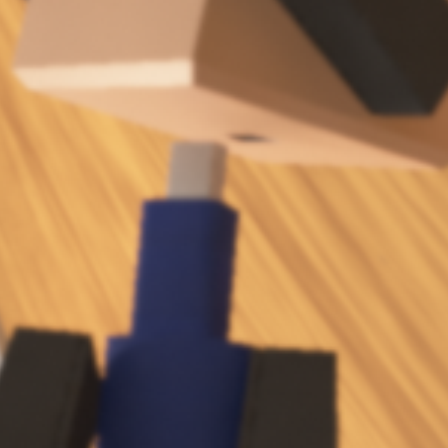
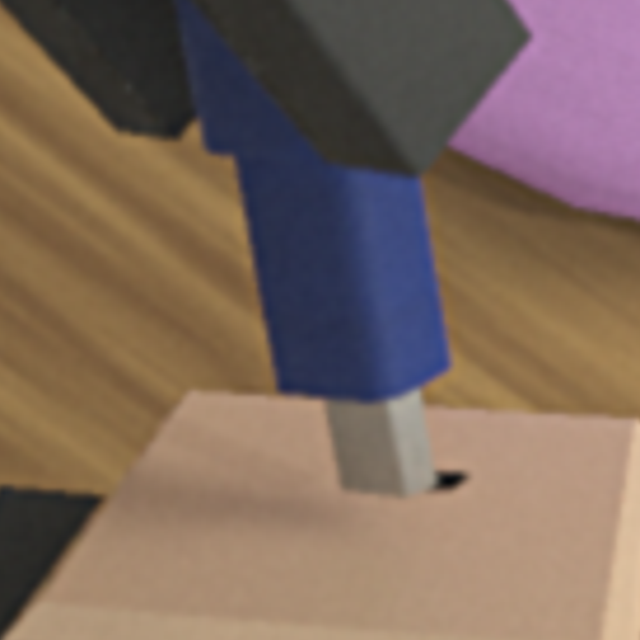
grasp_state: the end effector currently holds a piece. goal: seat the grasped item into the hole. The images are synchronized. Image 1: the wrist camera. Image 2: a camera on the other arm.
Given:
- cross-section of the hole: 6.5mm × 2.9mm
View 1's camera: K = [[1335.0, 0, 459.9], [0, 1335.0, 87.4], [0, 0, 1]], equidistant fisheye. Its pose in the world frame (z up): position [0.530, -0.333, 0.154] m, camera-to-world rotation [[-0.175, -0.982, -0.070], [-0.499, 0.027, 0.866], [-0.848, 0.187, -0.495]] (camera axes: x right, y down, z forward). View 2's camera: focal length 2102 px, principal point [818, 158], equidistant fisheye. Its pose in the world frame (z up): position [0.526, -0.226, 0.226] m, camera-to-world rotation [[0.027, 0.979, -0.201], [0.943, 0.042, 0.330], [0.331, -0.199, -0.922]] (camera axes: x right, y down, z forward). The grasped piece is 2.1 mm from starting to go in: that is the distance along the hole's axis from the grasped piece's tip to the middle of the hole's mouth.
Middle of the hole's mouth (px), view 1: [249, 138]
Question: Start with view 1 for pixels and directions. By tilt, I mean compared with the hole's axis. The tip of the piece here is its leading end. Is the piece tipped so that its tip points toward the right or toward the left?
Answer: Its tip points toward the left.
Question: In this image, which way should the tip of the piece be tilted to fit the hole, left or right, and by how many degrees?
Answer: Right, 6.2 degrees
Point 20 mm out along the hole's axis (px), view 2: [409, 130]
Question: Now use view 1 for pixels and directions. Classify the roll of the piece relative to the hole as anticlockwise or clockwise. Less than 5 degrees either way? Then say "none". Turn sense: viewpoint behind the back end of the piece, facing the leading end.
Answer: Clockwise
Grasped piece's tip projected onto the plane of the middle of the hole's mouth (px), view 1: [201, 122]
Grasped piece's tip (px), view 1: [197, 143]
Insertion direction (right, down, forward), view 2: [-0.06, 0.97, 0.24]
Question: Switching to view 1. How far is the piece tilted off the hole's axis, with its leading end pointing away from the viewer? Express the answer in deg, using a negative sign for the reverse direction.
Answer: 7.9
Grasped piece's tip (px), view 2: [384, 487]
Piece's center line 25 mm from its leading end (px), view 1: [174, 404]
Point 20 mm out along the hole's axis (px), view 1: [209, 337]
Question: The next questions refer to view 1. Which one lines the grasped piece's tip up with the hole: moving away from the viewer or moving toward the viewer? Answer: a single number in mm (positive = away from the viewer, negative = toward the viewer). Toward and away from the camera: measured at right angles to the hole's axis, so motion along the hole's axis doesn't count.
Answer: 3.9
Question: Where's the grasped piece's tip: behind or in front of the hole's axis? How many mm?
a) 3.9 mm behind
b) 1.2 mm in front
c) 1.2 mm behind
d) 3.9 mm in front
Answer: d
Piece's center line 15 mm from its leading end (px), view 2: [334, 215]
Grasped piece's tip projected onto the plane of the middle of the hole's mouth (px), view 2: [385, 522]
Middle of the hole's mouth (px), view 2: [408, 478]
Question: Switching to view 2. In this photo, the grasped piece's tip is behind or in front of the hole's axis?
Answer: In front
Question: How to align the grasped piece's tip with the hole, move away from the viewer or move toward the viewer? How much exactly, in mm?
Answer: Away, 6.1 mm
